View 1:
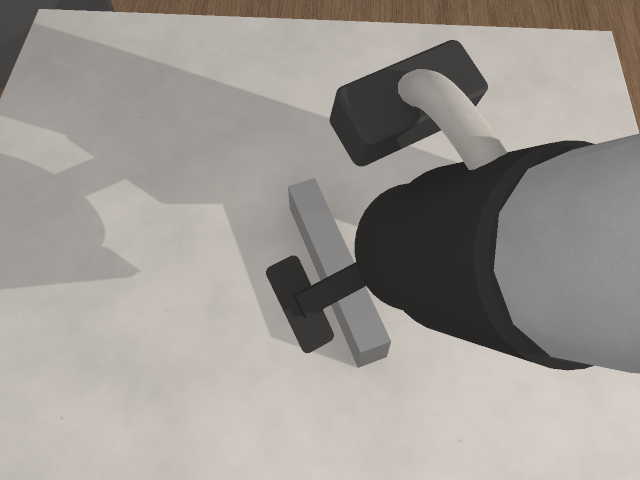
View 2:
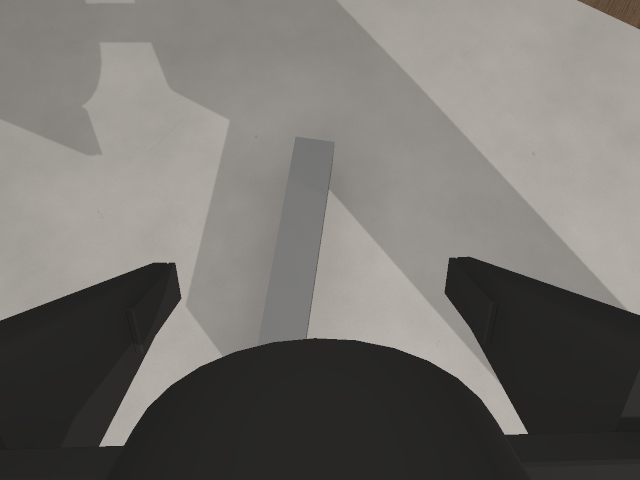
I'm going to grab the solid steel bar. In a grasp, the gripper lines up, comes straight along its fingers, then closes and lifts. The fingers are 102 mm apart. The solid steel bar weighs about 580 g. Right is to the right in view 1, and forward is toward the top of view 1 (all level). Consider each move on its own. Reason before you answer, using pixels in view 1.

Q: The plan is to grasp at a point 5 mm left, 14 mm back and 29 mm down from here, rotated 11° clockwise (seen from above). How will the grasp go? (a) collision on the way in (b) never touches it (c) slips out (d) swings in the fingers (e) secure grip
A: Open fingertips: (271, 310) and (419, 261)
Their height above the table: 25 mm
Way in: clear.
The fingers overlap it by 9 mm from their tips.
Width at the pads: 20 mm
Once gripped, the pads press on it head-on.
Weight: about 580 g
Center of mass: (335, 268)
The pads can hold that.
Answer: e

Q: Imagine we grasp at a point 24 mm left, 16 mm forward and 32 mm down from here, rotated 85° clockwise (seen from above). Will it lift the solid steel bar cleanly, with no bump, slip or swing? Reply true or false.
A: Open fingertips: (277, 196) and (364, 304)
Their height above the table: 22 mm
Way in: a finger hits the solid steel bar at (349, 312).
Answer: false

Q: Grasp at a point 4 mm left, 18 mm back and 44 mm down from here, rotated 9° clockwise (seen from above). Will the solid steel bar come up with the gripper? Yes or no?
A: Open fingertips: (275, 327) and (418, 275)
Their height above the table: 10 mm
Way in: clear.
The fingers overlap it by 27 mm from their tips.
Width at the pads: 20 mm
Once gripped, the pads press on it head-on.
Weight: about 580 g
Center of mass: (335, 268)
The pads can hold that.
Answer: Yes

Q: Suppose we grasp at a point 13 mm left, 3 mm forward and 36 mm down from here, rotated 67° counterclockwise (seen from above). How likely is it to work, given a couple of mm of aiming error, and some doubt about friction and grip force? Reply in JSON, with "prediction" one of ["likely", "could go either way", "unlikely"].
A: Open fingertips: (325, 203) and (346, 338)
Their height above the table: 18 mm
Way in: a finger hits the solid steel bar at (373, 329).
Answer: {"prediction": "unlikely"}

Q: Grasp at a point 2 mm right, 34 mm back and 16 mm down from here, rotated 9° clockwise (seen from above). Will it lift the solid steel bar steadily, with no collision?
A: Open fingertips: (282, 333) and (436, 277)
Their height above the table: 38 mm
Way in: clear.
Between the pads: nothing. They close 6 mm short of it.
Answer: No

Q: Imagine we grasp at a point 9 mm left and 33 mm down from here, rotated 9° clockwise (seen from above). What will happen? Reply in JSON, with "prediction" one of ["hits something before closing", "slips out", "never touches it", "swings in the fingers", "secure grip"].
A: Open fingertips: (268, 294) and (411, 245)
Their height above the table: 21 mm
Way in: clear.
The fingers overlap it by 13 mm from their tips.
Width at the pads: 20 mm
Once gripped, the pads press on it head-on.
Weight: about 580 g
Center of mass: (335, 268)
The pads can hold that.
Answer: {"prediction": "secure grip"}

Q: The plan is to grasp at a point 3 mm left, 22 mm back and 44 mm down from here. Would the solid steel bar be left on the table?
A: Open fingertips: (283, 343) and (414, 271)
Their height above the table: 10 mm
Way in: clear.
The fingers overlap it by 27 mm from their tips.
Width at the pads: 24 mm
Once gripped, the pads press on it head-on.
Weight: about 580 g
Center of mass: (335, 268)
The pads can hold that.
Answer: No
